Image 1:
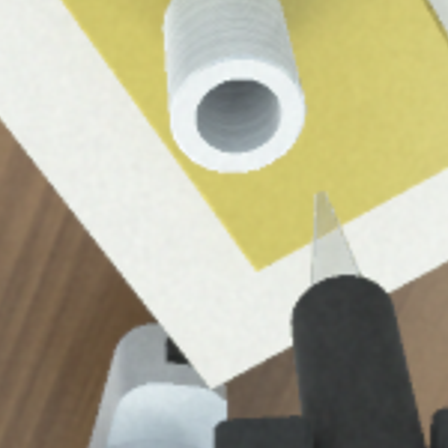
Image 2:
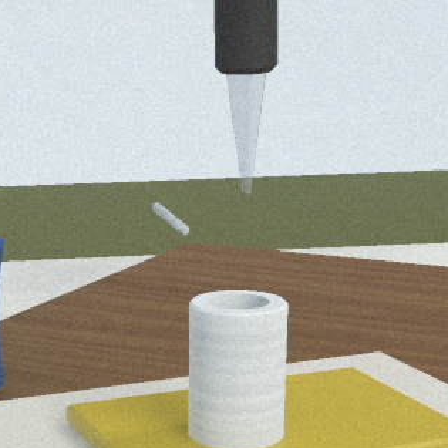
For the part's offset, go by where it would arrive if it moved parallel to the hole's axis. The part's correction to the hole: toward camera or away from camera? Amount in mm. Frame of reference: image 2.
Toward camera, 7.9 mm.

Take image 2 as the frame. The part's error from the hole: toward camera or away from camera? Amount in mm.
Away from camera, 7.9 mm.

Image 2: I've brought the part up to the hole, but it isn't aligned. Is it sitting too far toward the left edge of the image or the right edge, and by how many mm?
The right edge, 1.0 mm

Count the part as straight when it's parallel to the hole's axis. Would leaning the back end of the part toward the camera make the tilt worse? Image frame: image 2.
Yes

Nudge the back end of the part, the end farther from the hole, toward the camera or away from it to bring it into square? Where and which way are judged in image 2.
Away from it

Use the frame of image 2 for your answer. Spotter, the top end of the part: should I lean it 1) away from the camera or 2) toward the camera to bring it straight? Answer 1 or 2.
1
